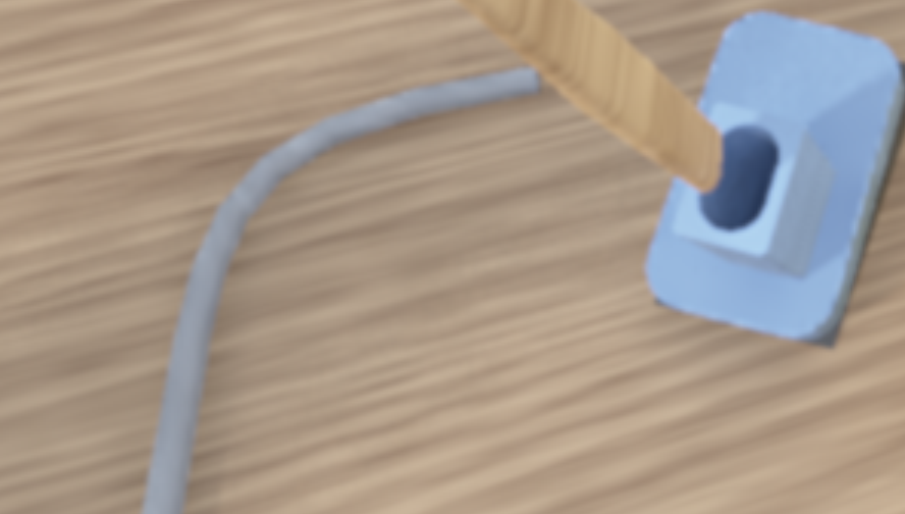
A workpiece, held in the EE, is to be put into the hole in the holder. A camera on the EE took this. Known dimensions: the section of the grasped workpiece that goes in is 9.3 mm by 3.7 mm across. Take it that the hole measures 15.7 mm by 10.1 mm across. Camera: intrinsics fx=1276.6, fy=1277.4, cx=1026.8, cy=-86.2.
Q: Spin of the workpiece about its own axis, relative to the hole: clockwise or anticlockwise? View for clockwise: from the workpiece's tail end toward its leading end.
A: Anticlockwise
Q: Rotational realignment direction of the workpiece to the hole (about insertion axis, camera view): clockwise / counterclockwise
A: clockwise
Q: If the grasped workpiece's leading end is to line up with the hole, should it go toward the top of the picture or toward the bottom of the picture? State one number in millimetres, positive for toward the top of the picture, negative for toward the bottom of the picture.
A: -1.0
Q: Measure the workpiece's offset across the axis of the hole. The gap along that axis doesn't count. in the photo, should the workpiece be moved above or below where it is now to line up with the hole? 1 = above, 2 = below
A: 2
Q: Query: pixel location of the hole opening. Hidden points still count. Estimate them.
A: (739, 177)
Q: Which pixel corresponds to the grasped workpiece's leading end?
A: (712, 163)
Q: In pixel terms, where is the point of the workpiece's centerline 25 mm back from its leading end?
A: (668, 126)
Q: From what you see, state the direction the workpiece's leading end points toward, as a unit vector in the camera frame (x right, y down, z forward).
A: [-0.01, 0.36, 0.93]
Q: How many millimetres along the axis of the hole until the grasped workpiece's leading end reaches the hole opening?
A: 5.4 mm
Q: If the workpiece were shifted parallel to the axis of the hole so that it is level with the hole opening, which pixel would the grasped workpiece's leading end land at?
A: (720, 170)
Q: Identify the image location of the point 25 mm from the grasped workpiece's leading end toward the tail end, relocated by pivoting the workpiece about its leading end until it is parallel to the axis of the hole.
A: (668, 126)
